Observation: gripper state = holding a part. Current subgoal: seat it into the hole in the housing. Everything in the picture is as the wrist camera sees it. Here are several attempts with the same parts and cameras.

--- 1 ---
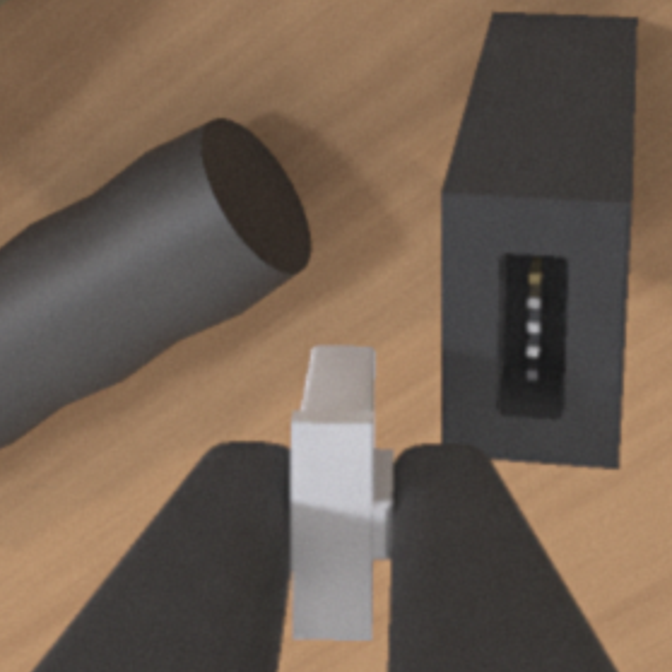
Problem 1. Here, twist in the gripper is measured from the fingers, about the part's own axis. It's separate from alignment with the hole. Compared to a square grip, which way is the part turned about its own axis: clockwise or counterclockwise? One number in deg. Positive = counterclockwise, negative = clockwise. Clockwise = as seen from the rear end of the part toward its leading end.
0.0
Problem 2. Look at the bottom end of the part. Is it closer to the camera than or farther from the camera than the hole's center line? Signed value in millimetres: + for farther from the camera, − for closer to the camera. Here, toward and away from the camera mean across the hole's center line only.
+9.0

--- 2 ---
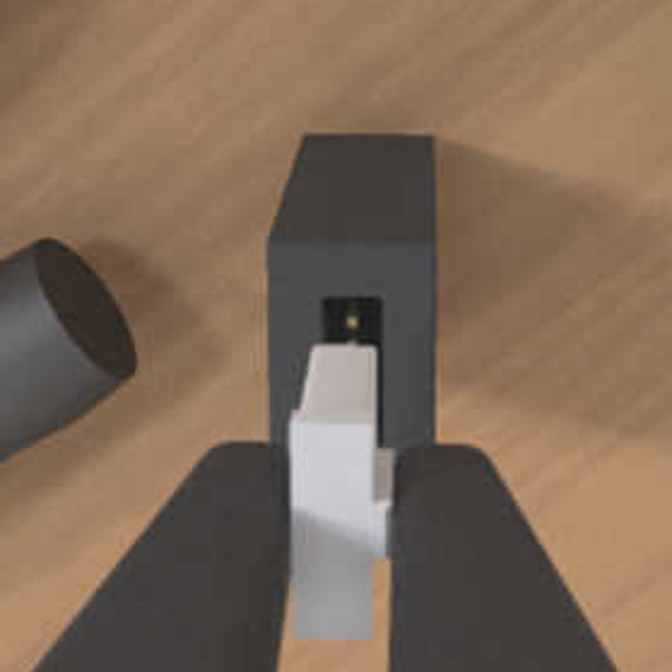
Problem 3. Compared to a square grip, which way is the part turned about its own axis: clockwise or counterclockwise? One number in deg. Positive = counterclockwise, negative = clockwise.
0.0
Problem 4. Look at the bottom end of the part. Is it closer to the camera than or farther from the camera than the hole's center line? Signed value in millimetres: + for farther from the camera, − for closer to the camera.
-0.1

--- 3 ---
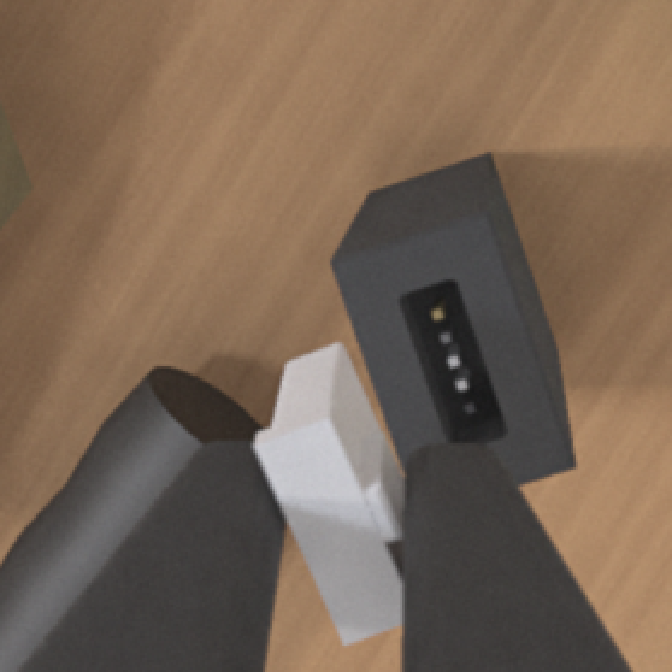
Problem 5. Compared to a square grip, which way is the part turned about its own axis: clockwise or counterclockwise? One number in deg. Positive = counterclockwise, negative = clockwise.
+22.5
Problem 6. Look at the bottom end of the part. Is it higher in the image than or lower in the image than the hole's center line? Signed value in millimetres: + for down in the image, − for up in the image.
+1.9

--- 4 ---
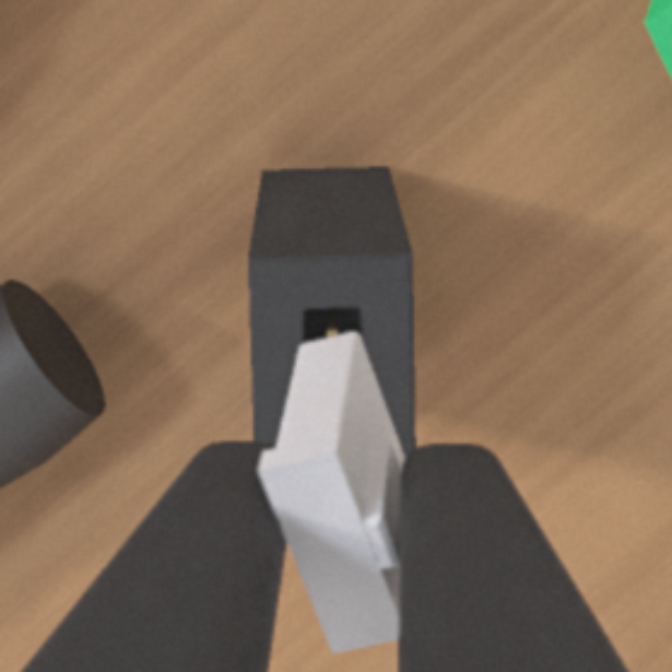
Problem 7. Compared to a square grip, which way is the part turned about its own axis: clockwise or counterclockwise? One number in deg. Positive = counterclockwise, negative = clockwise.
+17.6
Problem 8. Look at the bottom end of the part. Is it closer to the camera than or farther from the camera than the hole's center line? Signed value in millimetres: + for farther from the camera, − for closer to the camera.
-3.0

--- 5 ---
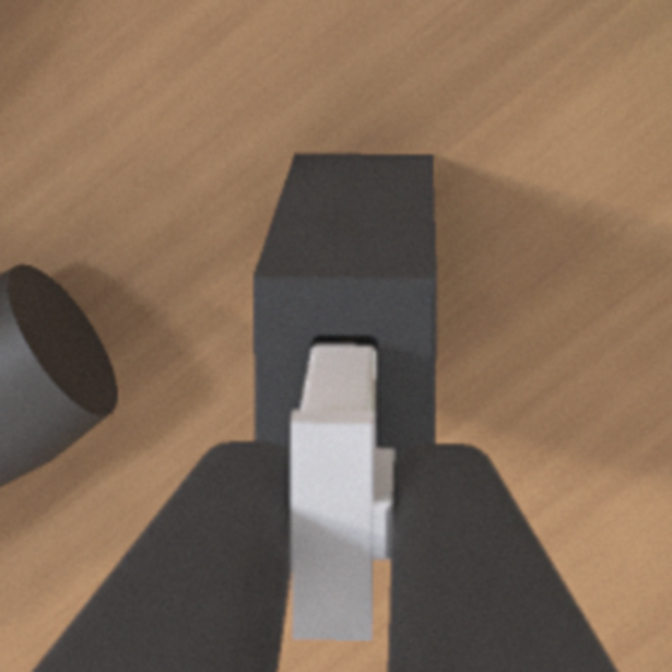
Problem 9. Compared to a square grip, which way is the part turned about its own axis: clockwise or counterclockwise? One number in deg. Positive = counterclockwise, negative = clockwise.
0.0
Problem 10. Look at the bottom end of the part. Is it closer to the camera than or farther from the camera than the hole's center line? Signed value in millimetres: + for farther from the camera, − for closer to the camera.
0.0

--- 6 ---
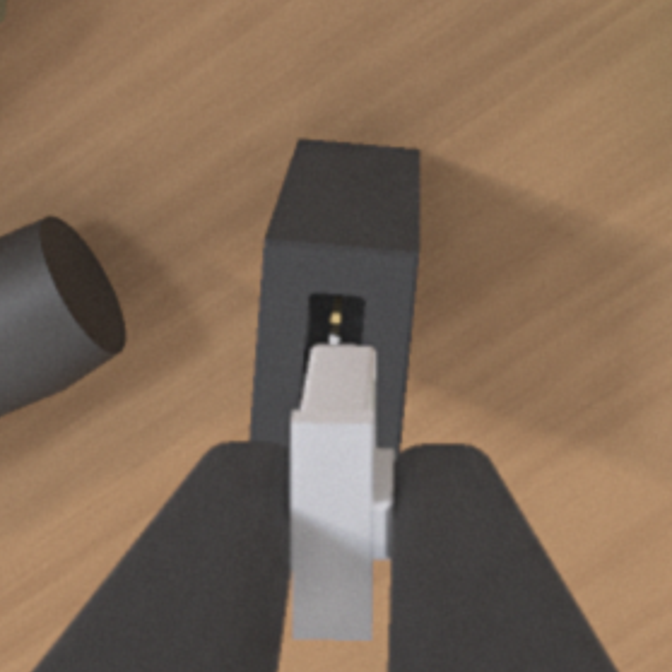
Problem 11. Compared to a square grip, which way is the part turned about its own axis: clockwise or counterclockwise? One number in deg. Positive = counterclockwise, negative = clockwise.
0.0
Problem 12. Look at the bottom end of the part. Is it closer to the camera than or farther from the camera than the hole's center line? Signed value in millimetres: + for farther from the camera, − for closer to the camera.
-3.9

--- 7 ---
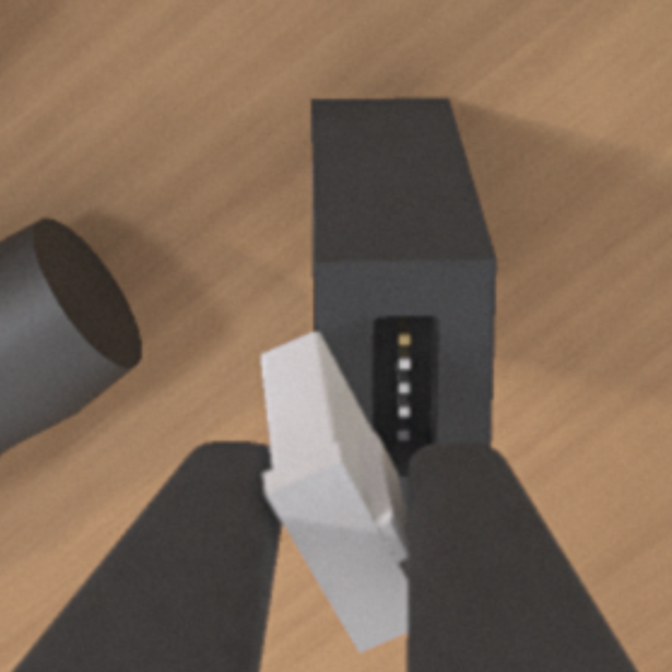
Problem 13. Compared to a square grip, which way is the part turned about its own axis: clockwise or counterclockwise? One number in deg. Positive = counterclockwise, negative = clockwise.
+22.7
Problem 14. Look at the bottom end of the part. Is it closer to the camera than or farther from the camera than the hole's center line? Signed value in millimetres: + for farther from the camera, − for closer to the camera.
-2.0

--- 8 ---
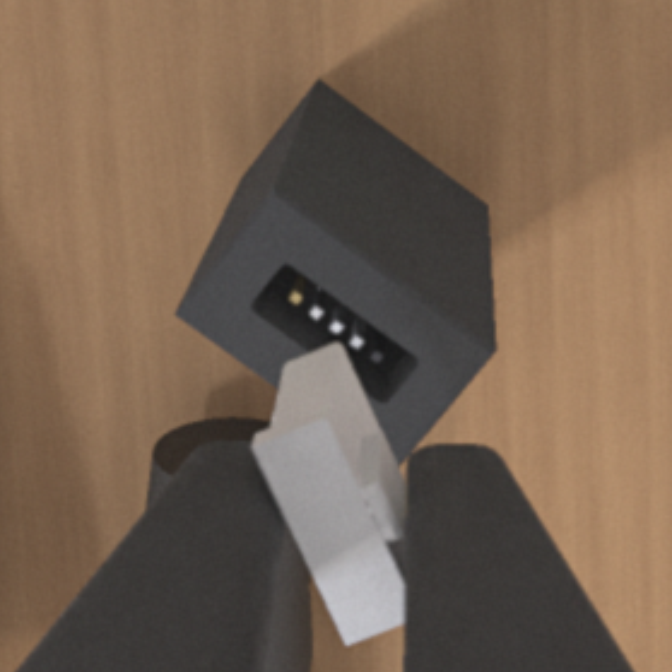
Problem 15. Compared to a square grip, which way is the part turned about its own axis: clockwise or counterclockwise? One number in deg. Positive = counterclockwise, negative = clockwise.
+23.5
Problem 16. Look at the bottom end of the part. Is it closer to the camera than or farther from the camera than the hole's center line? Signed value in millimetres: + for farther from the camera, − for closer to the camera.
+2.8
